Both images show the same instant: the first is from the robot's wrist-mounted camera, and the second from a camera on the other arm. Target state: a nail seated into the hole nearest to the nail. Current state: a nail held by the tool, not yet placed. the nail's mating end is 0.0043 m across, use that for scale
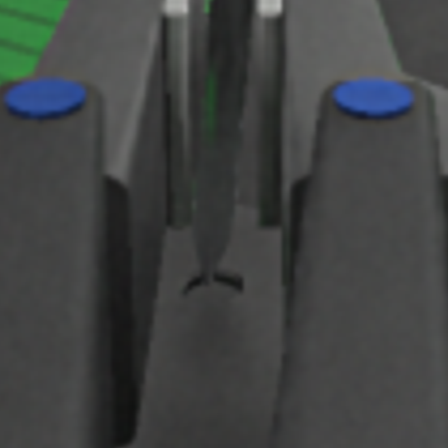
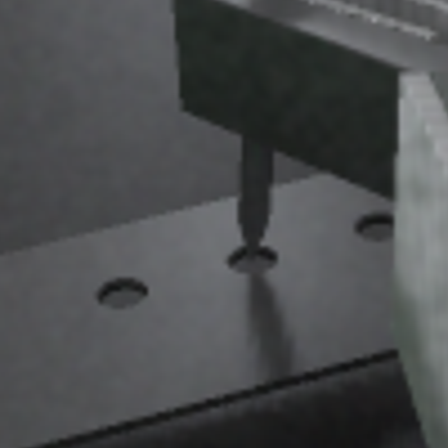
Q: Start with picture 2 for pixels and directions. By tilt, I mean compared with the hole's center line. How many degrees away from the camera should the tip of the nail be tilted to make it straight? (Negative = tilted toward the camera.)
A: 2.7°
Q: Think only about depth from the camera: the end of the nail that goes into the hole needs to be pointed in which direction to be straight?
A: Away from the camera
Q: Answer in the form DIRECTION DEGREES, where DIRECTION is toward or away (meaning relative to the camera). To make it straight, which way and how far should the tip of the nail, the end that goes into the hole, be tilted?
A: away 2.7
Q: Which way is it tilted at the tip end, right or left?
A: left
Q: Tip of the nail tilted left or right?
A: Left
